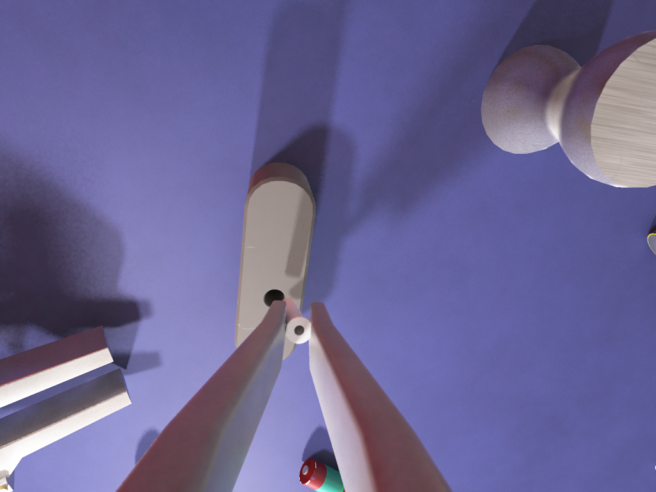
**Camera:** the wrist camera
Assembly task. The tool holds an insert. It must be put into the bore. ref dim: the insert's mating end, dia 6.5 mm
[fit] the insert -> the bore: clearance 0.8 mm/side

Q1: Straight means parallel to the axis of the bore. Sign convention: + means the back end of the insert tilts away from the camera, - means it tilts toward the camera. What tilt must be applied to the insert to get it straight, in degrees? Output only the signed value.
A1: +16

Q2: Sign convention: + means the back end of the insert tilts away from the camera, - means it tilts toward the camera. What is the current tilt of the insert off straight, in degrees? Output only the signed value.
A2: -16

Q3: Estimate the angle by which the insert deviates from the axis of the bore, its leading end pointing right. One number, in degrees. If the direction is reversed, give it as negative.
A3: -5

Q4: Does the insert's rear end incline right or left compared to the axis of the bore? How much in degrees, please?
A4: right, 5 deg

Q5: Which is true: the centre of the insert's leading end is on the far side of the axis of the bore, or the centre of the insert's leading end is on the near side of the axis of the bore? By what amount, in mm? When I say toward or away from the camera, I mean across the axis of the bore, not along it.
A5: far side, 0.7 mm

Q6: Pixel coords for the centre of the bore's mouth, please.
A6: [274, 298]

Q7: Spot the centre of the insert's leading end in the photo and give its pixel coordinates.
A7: [287, 305]

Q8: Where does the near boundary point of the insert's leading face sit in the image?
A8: [287, 297]

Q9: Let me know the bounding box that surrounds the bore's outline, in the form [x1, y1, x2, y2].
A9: [264, 289, 284, 307]

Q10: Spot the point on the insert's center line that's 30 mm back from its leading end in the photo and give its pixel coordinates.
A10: [298, 328]

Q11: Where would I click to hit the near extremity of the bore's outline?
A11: [274, 289]

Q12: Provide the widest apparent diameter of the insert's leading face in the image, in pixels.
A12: 16 px

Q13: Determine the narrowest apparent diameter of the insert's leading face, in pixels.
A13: 16 px

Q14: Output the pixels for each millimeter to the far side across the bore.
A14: 2.2

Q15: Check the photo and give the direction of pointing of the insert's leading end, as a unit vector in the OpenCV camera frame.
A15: [-0.20, -0.10, 0.97]

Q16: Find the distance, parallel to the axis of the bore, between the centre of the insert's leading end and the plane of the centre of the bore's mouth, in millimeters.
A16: 5.3 mm

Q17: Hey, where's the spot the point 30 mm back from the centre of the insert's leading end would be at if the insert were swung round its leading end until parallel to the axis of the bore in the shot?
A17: [291, 352]

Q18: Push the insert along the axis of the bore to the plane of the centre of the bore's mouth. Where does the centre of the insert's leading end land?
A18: [287, 299]
